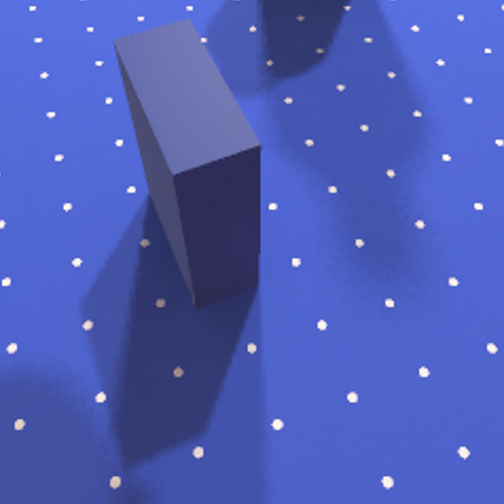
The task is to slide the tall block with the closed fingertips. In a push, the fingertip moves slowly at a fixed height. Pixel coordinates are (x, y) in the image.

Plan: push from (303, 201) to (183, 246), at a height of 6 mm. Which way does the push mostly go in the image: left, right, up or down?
left

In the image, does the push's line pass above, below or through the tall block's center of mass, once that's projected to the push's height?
Below it

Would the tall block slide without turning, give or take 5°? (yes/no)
no
